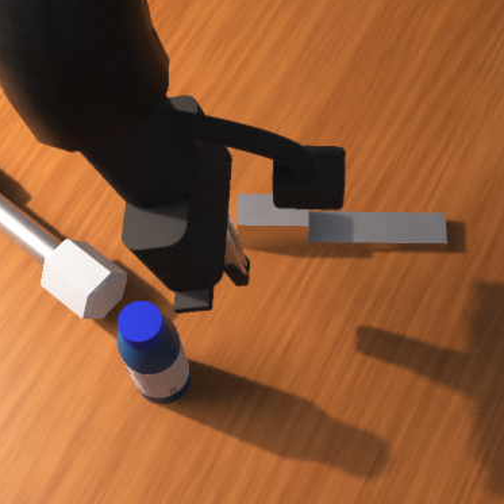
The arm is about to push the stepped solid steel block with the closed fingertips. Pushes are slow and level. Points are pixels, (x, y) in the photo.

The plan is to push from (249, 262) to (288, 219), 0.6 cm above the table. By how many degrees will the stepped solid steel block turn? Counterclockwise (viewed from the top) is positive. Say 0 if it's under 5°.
-21
